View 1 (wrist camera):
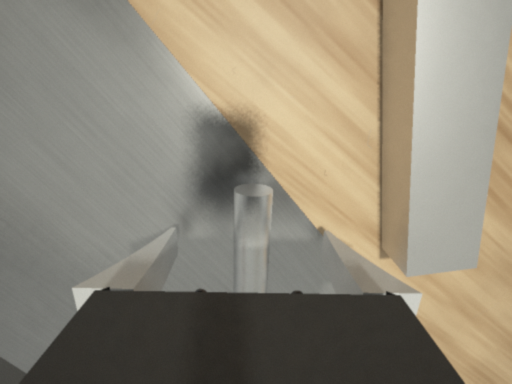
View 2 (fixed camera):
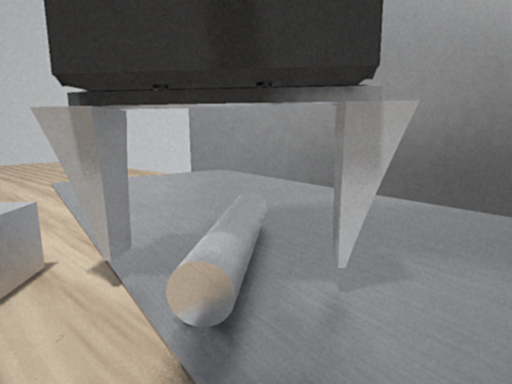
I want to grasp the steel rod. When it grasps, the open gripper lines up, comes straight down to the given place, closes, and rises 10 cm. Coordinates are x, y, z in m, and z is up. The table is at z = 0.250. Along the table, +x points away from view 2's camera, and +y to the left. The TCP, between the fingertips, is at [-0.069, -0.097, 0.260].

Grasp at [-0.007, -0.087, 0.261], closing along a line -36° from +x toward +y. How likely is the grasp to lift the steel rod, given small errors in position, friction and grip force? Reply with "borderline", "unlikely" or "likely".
borderline
